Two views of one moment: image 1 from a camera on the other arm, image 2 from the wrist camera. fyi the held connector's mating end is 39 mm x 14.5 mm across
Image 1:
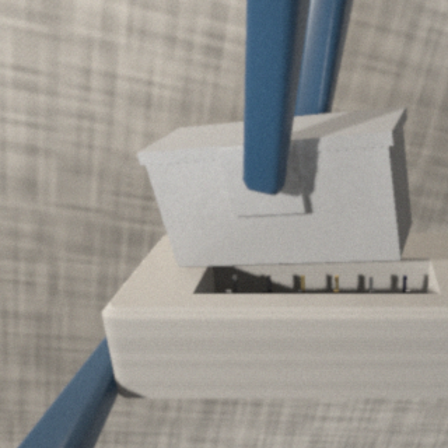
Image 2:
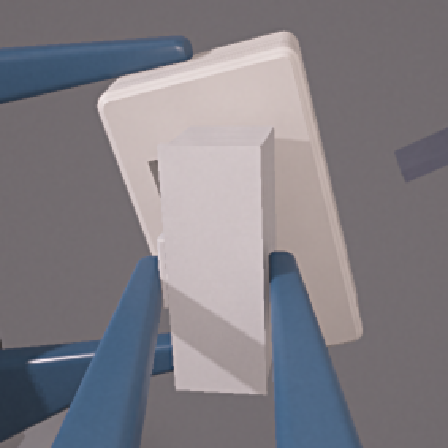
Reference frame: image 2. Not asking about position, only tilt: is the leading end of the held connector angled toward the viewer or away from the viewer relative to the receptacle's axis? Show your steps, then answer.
If it were straight, the held connector would be seen about 27° from end-on
It's seen about 22° from end-on
Its back end leans 27 - 22 = 5° toward the viewer, so its leading end points away from the viewer
So: away
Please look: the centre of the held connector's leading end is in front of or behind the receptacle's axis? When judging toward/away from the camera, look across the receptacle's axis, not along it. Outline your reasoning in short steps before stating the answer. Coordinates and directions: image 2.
Image 2: leading end at (236, 233), receptacle at (219, 249)
Image 1: leading end at (296, 246), receptacle at (318, 275)
Let g be the gap along the axis, d the offset away from image 2's camera, and s the offset to the right in image 2
s ≈ 2.5 mm
In image 2 it looks -3.4 mm out along the axis: 0.47 g + 0.88 d - 0.02 s = -3.4
In image 1 it looks 5.2 mm out along the axis: 0.92 g - 0.19 d + 0.35 s = 5.2
Solving: g = 3.5 mm, d = -5.7 mm
So: in front
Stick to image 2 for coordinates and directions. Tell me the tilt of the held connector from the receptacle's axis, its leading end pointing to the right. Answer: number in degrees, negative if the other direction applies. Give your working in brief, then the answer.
Leading end at (236, 233)
20 mm back along its center line: (215, 276)
If it were straight, that would be at (227, 290)
The difference has a component of 14.5 px to the left
At about 6.52 px/mm, that's 14.5 / 6.52 = 2.2 mm
Its back end leans asin(2.2 / 20) = 6° that way, so its leading end points to the right
So: 6
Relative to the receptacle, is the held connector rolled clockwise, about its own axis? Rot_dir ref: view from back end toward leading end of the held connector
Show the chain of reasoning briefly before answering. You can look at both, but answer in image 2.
Across its leading end, its midline runs from (197, 232) to (276, 233)
Matched to the receptacle, that would run from (198, 240) to (275, 225)
So it's rolled about 13° clockwise
So: yes
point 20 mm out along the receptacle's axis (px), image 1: (315, 157)
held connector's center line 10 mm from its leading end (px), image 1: (285, 191)
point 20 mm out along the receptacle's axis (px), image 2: (207, 306)
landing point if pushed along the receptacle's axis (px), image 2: (237, 224)
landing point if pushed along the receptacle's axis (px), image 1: (297, 264)
